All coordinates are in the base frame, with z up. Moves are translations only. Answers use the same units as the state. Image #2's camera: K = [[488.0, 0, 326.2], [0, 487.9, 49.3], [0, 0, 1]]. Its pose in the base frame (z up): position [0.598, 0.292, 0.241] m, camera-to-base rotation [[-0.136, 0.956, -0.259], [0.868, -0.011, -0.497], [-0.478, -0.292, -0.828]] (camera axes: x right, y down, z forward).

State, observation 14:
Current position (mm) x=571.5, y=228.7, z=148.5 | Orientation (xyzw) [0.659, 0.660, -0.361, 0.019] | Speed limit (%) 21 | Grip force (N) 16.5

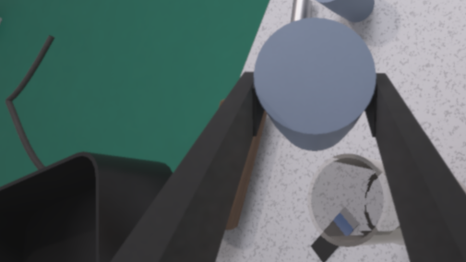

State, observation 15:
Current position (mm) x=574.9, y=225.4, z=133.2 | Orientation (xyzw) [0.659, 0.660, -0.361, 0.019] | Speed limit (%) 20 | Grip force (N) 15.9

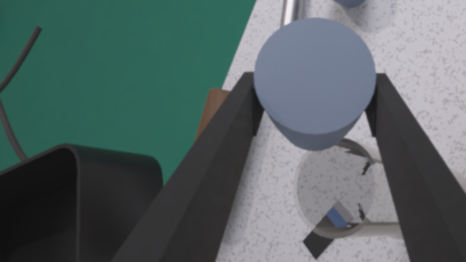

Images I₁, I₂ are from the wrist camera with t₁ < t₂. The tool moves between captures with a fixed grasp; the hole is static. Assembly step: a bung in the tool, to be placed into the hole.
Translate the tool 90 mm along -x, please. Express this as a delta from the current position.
x=-90.0, y=0.0, z=0.0
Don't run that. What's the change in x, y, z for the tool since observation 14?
x=3.4, y=-3.3, z=-15.3
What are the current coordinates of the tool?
x=574.9, y=225.4, z=133.2
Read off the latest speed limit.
20%
